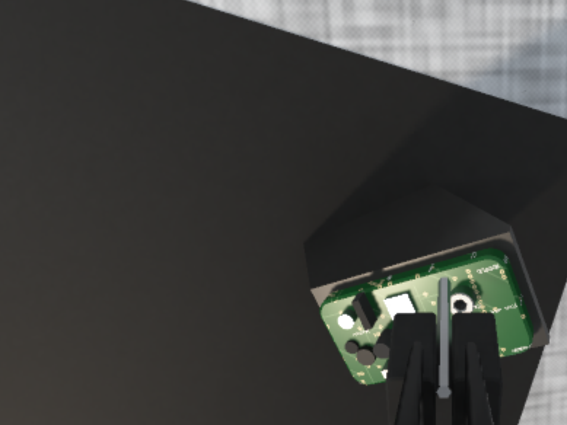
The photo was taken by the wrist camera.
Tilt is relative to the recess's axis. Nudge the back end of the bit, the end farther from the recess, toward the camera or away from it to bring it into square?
Away from it
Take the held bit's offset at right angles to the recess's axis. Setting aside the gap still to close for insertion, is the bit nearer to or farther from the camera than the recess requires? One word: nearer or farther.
nearer
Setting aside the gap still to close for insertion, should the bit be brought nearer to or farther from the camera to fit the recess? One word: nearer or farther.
farther
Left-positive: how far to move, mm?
-7 mm
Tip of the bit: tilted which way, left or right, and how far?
10° to the left
